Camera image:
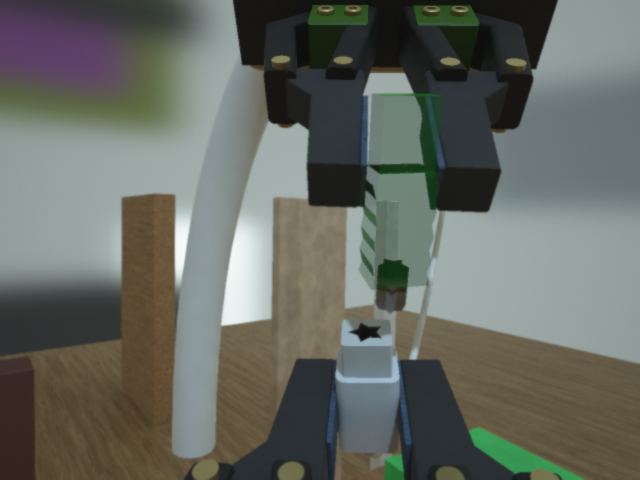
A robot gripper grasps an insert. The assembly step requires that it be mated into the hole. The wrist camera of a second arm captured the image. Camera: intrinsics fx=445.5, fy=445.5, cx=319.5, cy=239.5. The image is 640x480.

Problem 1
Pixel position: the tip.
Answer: (389, 308)
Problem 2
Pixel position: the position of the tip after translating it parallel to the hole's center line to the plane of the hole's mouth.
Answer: (389, 335)
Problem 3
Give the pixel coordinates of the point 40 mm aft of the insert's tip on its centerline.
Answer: (405, 112)
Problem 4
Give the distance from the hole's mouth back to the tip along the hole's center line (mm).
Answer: 6.9 mm
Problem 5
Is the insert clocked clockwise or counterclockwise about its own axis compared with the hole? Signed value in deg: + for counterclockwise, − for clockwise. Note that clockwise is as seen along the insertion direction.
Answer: +15.8
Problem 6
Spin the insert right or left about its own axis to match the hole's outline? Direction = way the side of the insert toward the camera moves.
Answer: left
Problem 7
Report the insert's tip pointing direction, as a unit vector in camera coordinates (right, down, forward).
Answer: [-0.01, 0.93, 0.36]
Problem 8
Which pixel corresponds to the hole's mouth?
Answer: (366, 332)
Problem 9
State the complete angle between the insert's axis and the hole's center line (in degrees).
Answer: 3.9°
